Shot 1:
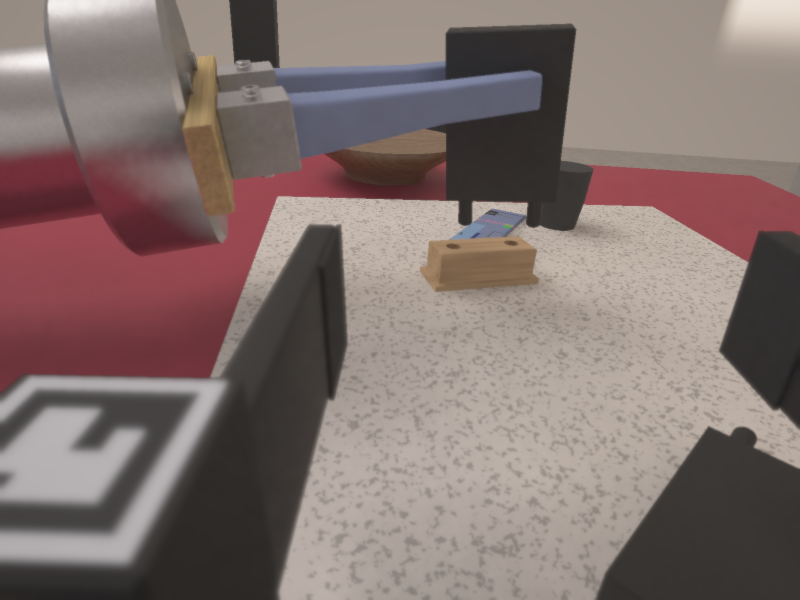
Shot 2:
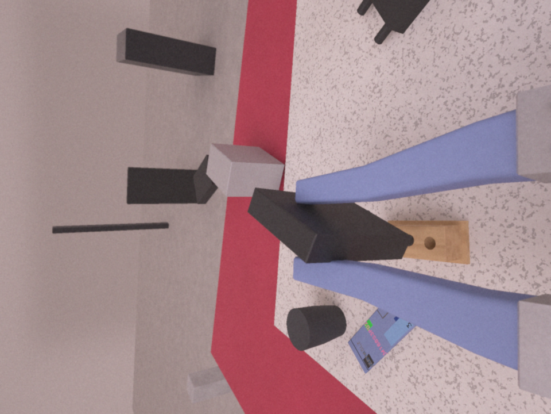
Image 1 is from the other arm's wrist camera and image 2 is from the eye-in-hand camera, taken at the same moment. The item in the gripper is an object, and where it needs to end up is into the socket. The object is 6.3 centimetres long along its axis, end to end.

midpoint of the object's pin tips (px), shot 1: [498, 224]
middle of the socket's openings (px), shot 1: [482, 244]
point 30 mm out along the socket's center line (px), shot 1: [493, 164]
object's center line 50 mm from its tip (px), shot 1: [507, 75]
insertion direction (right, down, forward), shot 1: [-0.06, 0.89, 0.46]
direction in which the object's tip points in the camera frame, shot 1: [0.05, 0.83, 0.56]
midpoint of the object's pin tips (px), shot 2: [387, 227]
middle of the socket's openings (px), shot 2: [406, 241]
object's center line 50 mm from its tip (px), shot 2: [305, 223]
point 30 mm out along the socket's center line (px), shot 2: [357, 246]
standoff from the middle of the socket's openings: 10.4 mm
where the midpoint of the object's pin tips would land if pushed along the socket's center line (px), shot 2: [403, 226]
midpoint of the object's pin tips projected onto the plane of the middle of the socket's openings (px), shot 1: [494, 251]
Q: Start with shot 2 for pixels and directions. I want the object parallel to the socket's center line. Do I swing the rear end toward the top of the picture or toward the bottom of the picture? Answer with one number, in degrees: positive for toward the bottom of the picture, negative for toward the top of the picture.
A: 3
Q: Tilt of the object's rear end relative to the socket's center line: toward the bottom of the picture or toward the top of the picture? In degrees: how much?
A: up, 3 degrees
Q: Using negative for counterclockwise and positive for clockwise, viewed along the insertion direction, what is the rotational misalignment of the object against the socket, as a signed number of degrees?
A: +26°
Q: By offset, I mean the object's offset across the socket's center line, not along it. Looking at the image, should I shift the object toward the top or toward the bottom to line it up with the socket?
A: Shift it toward the bottom of the image.
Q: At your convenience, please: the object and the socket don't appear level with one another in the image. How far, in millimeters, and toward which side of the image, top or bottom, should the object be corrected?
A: Toward the bottom, 7.1 mm
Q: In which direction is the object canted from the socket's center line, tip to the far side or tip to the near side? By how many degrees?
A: far side, 8 degrees
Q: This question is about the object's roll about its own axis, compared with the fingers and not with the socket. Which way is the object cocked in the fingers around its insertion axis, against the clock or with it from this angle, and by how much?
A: With the clock, 26°
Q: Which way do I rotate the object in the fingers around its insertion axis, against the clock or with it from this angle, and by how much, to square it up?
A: Against the clock, 26°
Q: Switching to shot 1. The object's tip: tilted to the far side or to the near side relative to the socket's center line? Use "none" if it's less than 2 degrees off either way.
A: far side
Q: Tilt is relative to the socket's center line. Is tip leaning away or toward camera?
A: away
